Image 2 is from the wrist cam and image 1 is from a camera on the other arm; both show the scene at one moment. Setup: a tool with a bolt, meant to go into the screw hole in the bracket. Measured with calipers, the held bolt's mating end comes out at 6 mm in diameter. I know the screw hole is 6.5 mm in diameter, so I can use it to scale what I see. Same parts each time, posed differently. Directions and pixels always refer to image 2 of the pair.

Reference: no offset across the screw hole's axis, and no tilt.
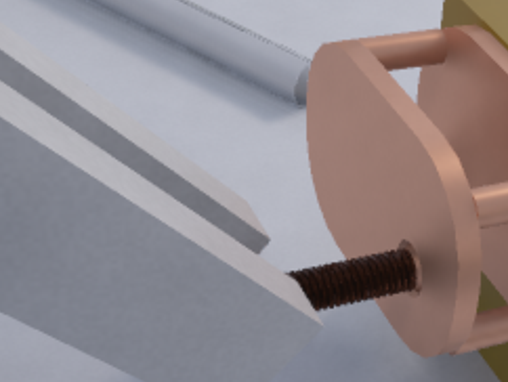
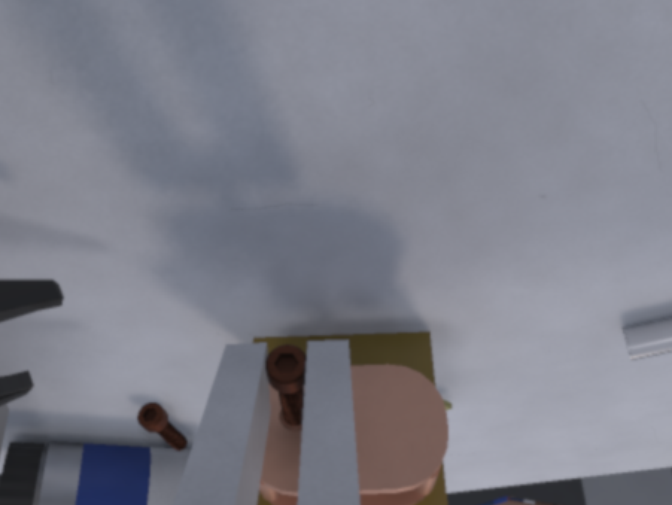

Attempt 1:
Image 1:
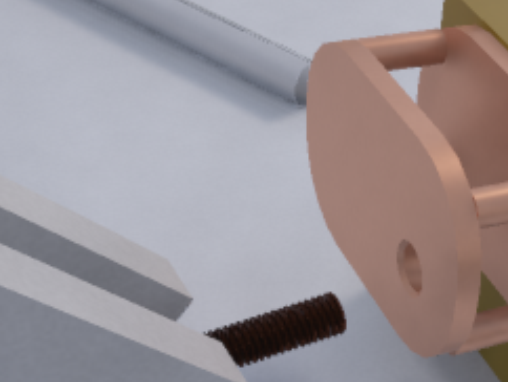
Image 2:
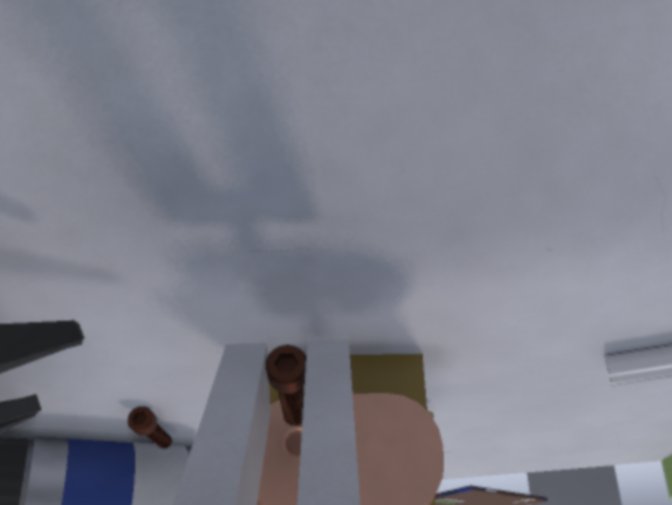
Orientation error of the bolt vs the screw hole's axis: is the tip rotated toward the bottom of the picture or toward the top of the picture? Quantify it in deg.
3° down

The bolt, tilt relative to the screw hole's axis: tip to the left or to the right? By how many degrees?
4° right

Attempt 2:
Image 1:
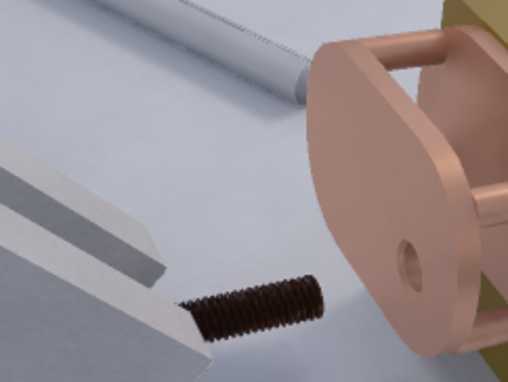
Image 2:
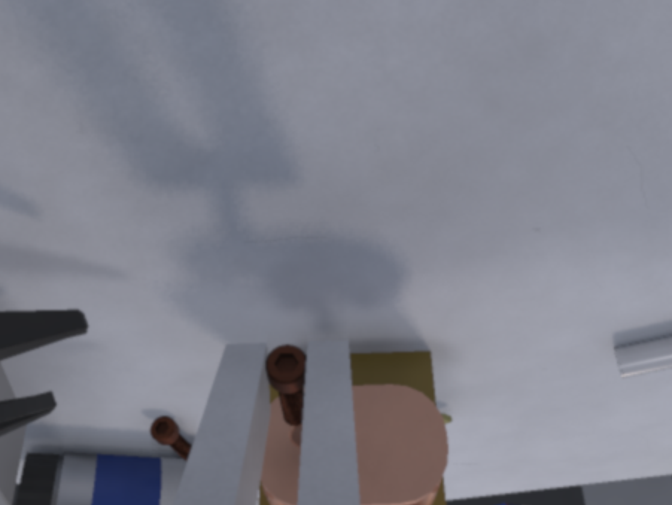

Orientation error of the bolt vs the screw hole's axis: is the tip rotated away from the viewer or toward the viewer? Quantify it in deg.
0°

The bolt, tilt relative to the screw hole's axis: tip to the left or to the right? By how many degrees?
0°

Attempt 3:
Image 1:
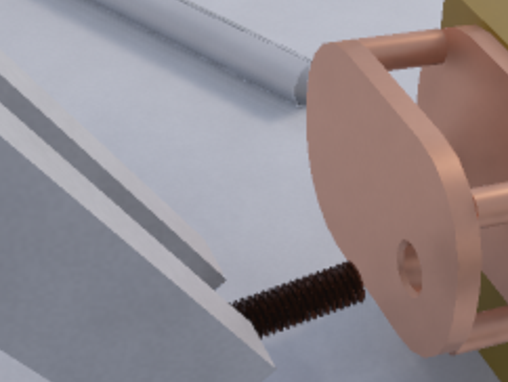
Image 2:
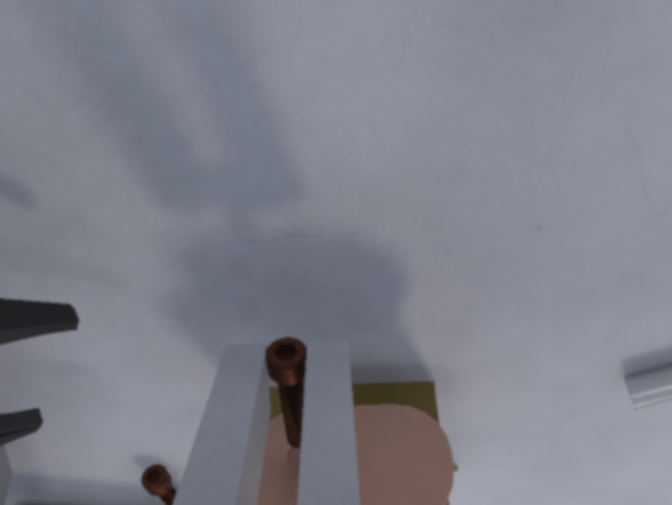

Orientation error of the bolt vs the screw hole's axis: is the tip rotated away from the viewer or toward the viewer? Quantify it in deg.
8° toward

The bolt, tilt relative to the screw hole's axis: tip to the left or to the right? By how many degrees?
1° right
